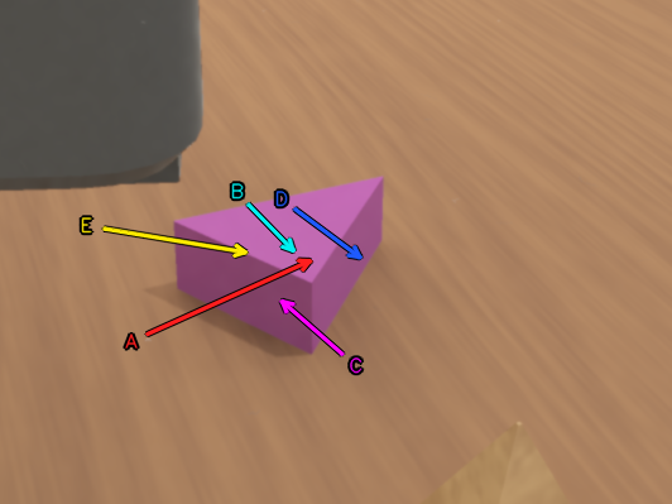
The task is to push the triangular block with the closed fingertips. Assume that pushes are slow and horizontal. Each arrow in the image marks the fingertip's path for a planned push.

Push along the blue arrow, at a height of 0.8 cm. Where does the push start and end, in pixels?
From [295, 209] to [359, 257]

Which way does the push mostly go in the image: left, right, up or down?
right

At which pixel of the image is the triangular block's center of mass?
[291, 258]

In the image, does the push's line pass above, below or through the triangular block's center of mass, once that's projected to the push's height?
Above it

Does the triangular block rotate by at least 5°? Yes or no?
Yes
